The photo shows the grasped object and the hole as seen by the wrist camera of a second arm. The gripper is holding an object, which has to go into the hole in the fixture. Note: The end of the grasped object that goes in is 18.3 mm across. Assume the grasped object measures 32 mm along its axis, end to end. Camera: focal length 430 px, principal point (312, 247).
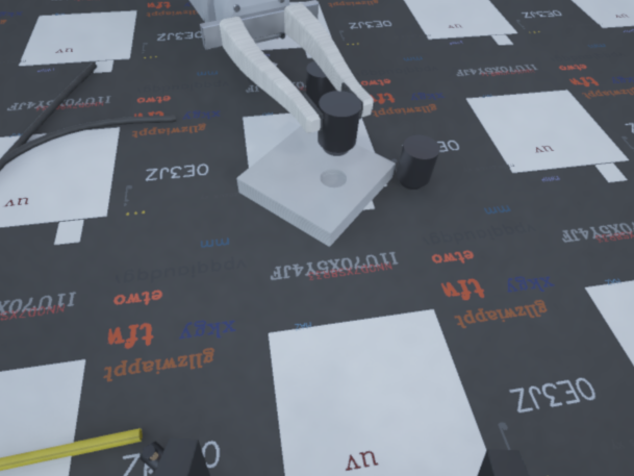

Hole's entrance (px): (333, 178)
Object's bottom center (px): (336, 147)
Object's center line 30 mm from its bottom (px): (340, 106)
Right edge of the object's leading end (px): (349, 148)
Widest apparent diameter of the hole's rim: 27 px
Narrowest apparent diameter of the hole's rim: 19 px
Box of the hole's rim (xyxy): [319, 168, 346, 187]
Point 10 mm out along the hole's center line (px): (334, 167)
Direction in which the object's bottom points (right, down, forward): [-0.03, 0.59, 0.81]
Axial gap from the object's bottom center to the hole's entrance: 27.2 mm
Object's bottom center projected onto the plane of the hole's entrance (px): (333, 178)
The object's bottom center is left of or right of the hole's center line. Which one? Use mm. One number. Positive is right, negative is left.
0.0
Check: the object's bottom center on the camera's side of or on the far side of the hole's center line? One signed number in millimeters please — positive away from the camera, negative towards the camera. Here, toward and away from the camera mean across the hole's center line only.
-0.1
